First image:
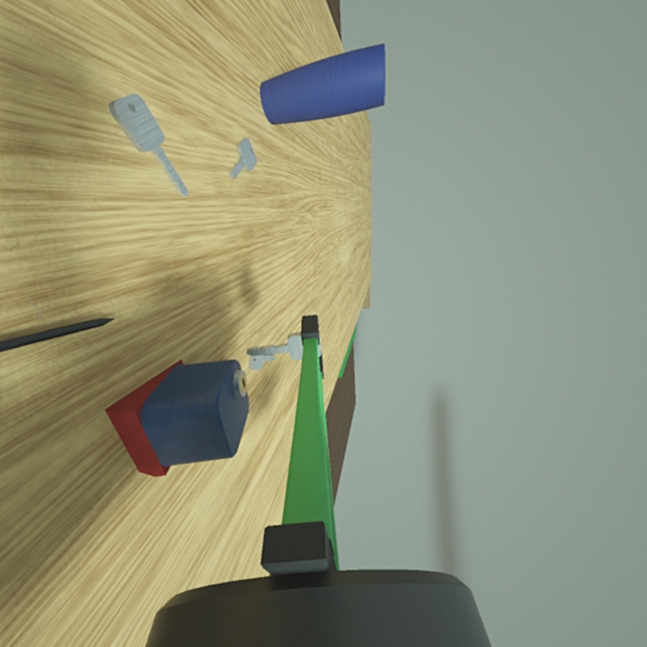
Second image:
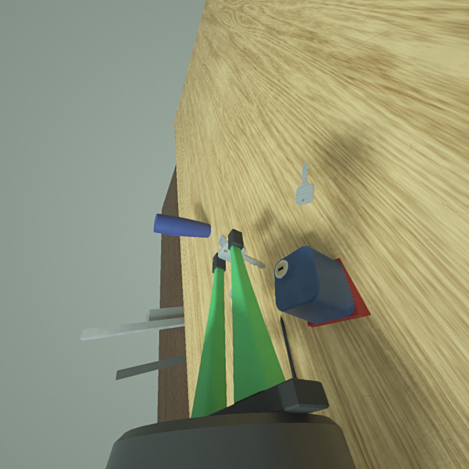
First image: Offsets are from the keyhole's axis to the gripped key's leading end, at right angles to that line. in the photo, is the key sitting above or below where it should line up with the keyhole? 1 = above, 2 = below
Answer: 1
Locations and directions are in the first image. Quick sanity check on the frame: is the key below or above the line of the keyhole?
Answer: Above
